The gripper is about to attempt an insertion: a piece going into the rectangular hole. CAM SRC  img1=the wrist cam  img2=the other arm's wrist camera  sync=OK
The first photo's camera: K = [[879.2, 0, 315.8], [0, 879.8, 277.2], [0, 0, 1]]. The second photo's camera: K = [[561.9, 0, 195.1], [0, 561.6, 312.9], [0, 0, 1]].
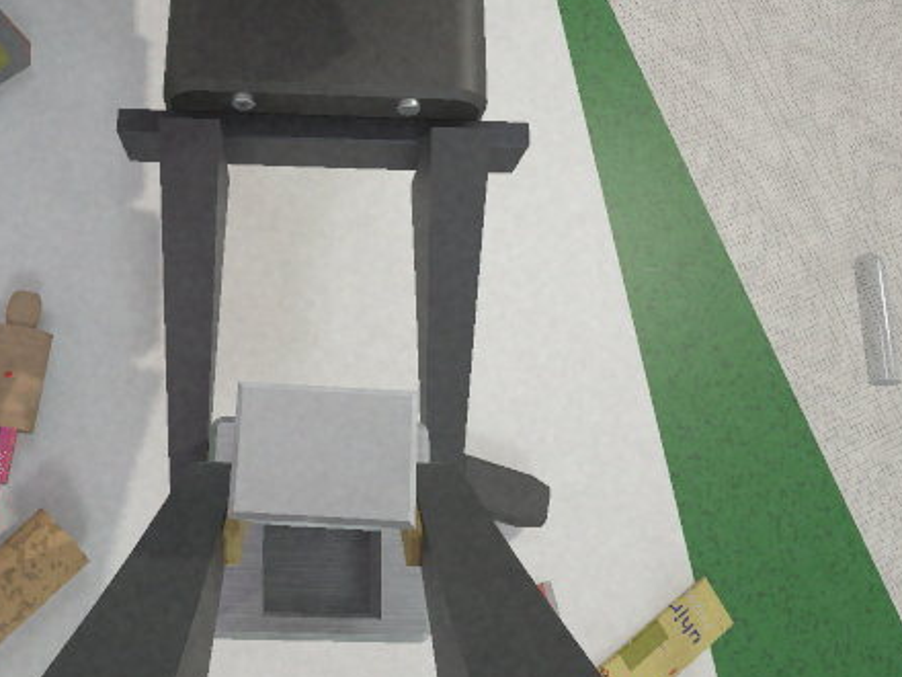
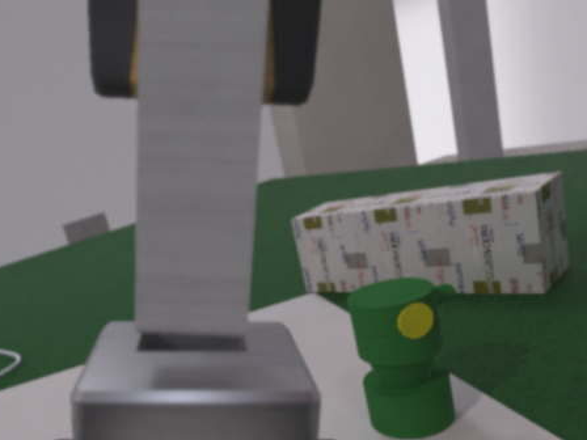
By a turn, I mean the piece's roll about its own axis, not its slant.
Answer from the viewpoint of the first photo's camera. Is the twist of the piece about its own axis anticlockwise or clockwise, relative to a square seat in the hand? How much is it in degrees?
clockwise, 3°

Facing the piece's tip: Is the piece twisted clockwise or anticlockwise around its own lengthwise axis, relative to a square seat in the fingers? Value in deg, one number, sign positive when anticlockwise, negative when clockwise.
3
